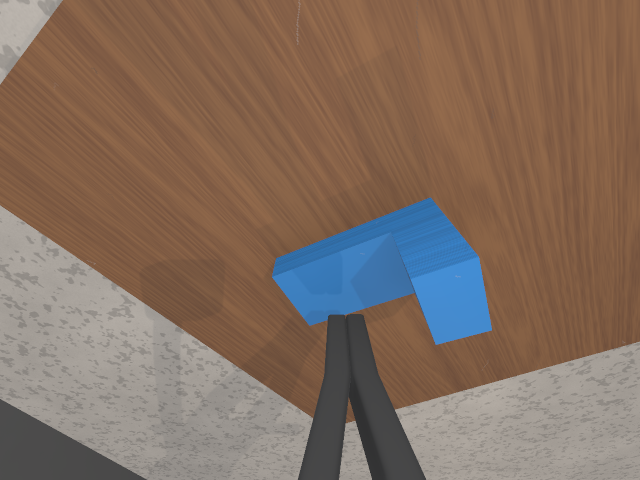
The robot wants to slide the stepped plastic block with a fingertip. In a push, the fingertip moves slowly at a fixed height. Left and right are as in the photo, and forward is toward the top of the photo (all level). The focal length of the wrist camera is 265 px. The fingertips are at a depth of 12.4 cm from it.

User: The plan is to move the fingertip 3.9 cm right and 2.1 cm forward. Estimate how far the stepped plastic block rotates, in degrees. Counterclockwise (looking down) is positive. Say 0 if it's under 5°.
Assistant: 10

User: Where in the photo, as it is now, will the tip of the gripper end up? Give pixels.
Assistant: (440, 299)

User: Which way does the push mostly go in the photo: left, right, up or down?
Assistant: right

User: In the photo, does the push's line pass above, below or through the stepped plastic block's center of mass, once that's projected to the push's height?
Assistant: Below it
